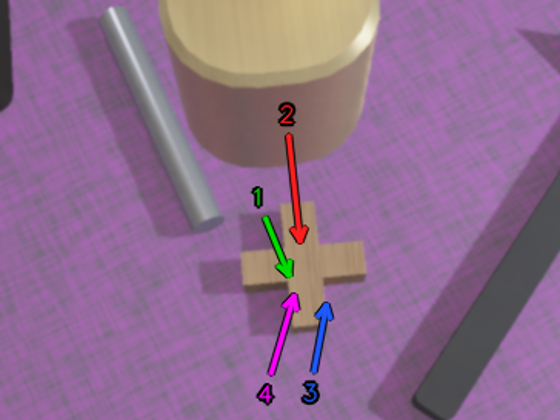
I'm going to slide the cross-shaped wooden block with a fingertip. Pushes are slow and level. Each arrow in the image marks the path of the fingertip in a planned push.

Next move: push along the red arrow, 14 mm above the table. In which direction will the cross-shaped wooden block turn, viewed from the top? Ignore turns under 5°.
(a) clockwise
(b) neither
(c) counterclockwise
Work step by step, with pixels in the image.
The push goes from [288, 135] to [300, 240].
In the image, it goes mostly down.
The center of mass is at [303, 267].
The push's line passes through the center of mass.
Pushing down, through the center of mass, slides it with almost no turn.
Answer: b
